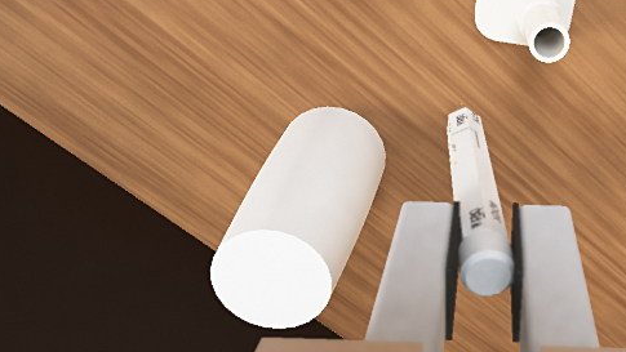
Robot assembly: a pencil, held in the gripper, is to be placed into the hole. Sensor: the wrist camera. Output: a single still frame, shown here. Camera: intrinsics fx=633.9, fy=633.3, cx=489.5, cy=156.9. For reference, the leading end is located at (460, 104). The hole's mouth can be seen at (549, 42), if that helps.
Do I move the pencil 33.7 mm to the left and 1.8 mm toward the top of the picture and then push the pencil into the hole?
Not yet. That move goes the wrong way. Tilt the pencil's tail end 4.7° to the left, pivoting on its leading end. Shift the pencil 33.7 mm to the right and 1.8 mm toward the top of the picture. Then push it straight in.
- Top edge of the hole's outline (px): (549, 27)
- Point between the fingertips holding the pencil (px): (485, 233)
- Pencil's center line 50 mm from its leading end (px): (472, 181)
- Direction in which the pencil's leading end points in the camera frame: [-0.10, -0.43, 0.90]
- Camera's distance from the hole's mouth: 25.6 cm
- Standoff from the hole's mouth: 65.6 mm
